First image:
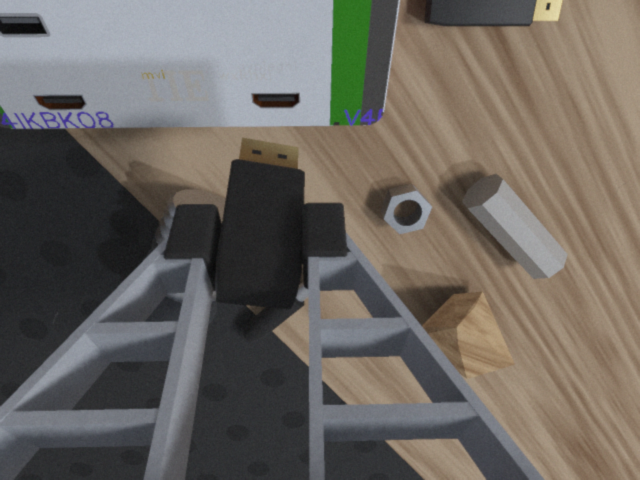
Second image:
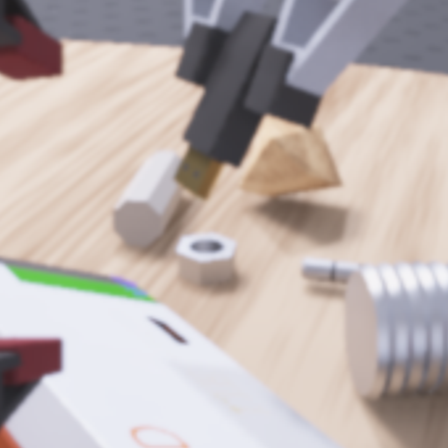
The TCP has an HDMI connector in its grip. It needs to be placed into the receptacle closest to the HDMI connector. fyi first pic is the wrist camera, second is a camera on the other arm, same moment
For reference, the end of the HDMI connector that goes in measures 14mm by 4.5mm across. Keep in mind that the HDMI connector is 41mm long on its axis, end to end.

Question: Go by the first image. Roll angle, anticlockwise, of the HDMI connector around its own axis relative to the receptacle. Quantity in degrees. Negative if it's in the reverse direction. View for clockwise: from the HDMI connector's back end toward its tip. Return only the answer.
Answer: -13
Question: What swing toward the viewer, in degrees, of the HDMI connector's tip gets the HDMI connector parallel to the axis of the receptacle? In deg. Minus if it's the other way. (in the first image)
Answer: -5
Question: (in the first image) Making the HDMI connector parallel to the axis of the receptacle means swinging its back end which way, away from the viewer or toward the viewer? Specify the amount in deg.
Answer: Toward, 5°
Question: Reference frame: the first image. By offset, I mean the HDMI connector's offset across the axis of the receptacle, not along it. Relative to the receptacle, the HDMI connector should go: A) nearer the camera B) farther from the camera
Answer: B
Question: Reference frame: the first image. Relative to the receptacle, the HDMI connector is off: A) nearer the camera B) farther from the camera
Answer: A
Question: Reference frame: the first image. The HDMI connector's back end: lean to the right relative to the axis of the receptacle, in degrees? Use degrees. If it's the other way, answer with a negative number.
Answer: -1
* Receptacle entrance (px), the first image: [276, 100]
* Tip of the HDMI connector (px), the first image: [269, 148]
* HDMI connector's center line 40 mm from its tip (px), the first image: [256, 292]
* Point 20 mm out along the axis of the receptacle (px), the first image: [273, 142]
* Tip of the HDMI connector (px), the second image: [191, 191]
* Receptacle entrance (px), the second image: [169, 331]
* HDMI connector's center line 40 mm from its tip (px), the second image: [269, 25]
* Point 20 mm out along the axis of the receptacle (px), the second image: [200, 251]
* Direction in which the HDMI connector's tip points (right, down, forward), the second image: [-0.42, 0.89, 0.20]
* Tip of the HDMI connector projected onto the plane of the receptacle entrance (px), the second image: [139, 326]
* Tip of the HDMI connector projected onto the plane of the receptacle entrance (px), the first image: [274, 75]
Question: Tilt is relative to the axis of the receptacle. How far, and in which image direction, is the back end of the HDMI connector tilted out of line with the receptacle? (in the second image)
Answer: 5° to the right
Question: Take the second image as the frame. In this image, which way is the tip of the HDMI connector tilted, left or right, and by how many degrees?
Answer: Left, 5 degrees
